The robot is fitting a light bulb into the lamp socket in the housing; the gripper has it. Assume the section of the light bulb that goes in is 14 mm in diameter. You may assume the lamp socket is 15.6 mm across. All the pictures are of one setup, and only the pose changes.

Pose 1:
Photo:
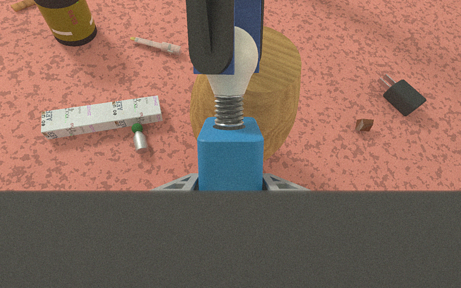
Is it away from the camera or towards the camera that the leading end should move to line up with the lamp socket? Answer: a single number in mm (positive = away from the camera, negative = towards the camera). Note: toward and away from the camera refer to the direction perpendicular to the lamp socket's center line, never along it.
0.0

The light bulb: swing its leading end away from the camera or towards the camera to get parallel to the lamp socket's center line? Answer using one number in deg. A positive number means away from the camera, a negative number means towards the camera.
0
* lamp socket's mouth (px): [229, 126]
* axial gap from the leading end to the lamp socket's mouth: 1.2 mm

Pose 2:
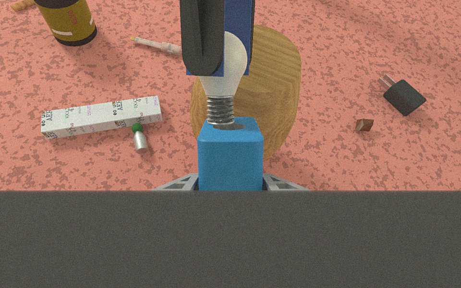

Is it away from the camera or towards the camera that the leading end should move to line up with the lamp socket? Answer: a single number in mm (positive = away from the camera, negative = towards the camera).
-7.6

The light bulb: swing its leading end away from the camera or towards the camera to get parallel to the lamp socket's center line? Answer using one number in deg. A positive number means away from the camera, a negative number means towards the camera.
0
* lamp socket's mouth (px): [229, 126]
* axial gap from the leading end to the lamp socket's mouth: 0.1 mm

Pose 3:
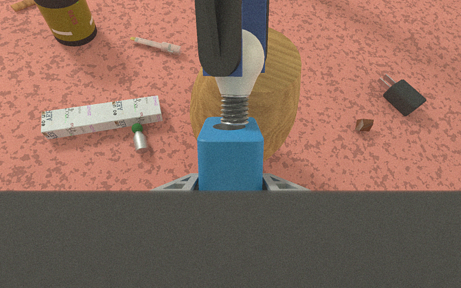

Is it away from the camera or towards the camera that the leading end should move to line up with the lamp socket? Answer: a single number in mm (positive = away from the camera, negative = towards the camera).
-4.0

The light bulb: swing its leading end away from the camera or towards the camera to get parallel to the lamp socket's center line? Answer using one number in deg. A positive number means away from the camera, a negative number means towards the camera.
2
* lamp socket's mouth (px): [229, 126]
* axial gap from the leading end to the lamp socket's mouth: 0.7 mm

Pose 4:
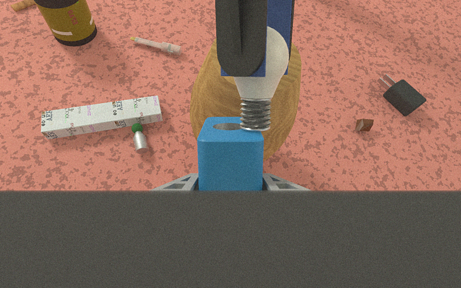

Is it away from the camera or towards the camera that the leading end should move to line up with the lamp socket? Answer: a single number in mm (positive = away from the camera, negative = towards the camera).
5.7

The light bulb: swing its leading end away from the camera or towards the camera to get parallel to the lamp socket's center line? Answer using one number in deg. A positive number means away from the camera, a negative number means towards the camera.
0
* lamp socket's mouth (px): [229, 126]
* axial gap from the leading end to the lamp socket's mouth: 0.6 mm

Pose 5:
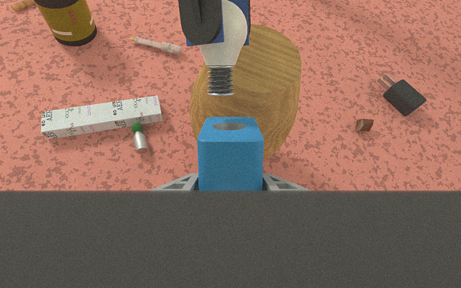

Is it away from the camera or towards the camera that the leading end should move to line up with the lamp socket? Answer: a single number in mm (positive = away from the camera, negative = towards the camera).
-11.7

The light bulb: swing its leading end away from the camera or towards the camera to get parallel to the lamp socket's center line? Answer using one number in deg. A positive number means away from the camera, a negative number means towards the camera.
0
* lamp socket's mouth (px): [229, 126]
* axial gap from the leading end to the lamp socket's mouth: 13.6 mm

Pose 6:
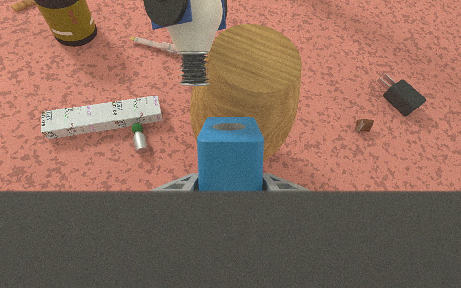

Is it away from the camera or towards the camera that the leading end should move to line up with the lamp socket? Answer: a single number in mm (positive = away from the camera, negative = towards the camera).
1.0

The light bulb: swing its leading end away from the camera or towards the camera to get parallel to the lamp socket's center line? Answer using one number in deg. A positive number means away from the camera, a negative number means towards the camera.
0
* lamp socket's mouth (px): [229, 126]
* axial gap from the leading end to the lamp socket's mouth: 19.2 mm
